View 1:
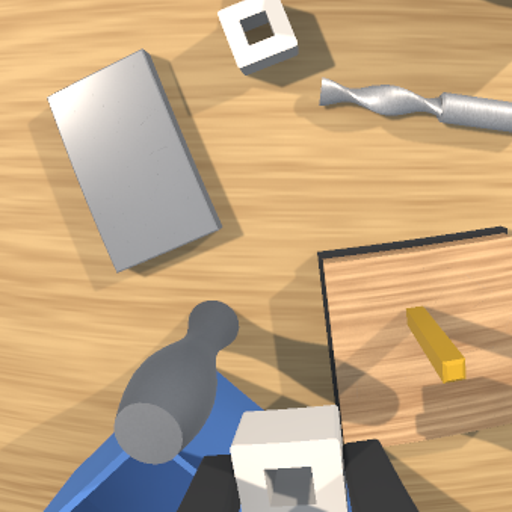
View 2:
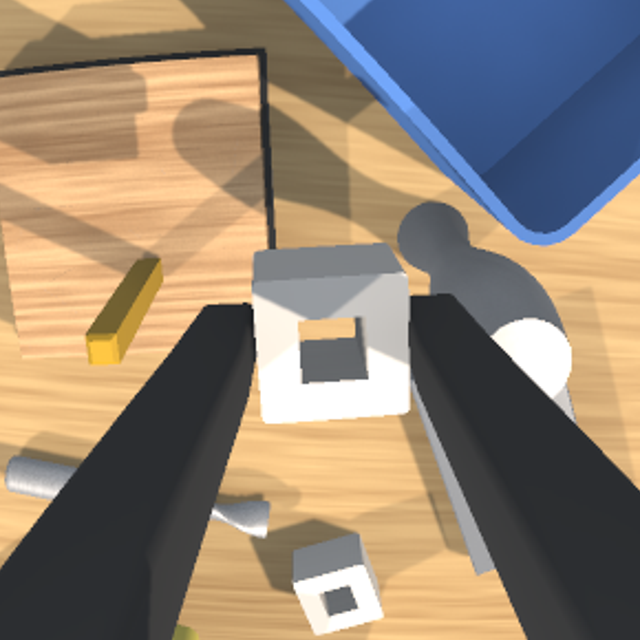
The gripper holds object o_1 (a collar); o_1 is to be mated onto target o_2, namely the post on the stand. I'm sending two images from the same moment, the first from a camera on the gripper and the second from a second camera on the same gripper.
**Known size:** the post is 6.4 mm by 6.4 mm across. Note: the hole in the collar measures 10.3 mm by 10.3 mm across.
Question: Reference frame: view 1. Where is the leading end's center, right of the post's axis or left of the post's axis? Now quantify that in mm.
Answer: Left, 44.6 mm
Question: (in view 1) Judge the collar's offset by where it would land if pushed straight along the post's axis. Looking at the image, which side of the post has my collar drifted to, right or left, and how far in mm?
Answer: Left, 44.6 mm
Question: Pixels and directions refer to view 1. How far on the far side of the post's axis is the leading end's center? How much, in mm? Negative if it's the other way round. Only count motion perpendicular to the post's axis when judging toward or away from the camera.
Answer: 3.0
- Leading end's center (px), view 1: [295, 449]
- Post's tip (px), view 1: [455, 372]
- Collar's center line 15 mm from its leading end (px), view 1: [291, 479]
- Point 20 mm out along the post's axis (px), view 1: [475, 401]
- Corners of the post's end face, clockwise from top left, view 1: [446, 366], [462, 363], [463, 378], [447, 380]
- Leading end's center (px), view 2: [324, 311]
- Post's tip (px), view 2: [101, 351]
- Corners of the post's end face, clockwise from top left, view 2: [89, 341], [110, 340], [113, 361], [92, 362]
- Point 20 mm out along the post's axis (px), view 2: [77, 393]
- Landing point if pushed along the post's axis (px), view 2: [322, 290]
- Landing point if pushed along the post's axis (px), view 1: [296, 427]
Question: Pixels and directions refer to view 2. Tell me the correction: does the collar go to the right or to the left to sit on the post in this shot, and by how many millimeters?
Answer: To the left, 37.3 millimeters
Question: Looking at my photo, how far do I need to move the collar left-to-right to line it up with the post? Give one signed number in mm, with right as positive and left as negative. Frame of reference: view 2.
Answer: -37.3 mm
